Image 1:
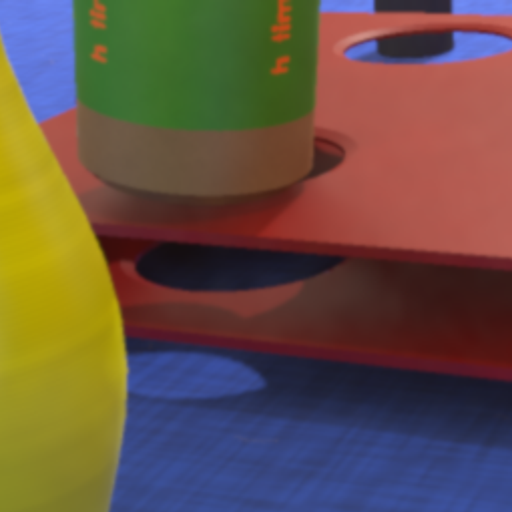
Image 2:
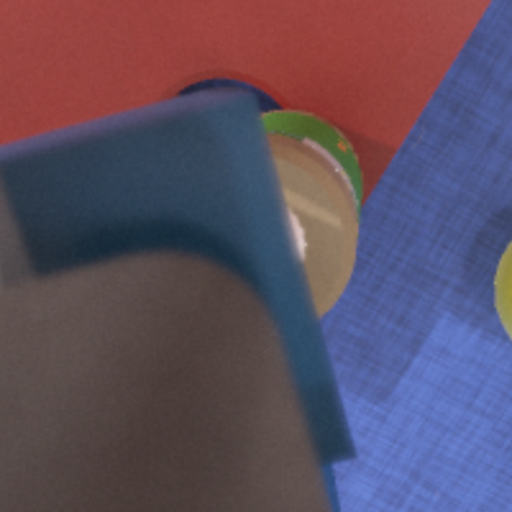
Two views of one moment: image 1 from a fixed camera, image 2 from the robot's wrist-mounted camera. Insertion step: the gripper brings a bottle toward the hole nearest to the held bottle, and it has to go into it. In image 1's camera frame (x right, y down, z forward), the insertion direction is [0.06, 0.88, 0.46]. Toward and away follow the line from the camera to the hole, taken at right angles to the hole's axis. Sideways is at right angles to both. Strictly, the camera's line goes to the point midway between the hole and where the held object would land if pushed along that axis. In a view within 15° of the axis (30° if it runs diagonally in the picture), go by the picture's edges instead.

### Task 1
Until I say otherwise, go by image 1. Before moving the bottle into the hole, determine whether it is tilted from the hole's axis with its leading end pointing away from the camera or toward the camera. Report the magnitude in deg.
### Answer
Away, 3°
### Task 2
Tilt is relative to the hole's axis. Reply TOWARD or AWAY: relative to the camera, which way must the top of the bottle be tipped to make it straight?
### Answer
AWAY
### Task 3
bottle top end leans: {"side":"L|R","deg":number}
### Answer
{"side":"R","deg":8}
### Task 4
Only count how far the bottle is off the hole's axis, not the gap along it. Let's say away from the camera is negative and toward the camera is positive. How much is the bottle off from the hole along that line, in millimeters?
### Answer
+15.1 mm
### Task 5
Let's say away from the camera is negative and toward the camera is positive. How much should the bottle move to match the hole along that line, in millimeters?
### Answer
-15.1 mm
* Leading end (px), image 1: (196, 170)
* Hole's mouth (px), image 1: (232, 156)
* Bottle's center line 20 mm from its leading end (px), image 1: (197, 26)
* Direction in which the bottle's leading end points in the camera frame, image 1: [-0.08, 0.87, 0.49]
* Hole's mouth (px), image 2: (224, 155)
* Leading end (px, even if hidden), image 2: (289, 182)
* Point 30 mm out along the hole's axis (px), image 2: (197, 191)
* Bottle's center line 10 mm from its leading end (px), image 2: (285, 189)
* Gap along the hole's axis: 2.6 mm
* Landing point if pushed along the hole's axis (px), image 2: (291, 179)
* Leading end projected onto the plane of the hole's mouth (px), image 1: (198, 188)
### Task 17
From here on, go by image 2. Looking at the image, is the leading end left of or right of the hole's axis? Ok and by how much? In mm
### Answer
Right, 15.8 mm
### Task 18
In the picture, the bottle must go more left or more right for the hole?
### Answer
More left
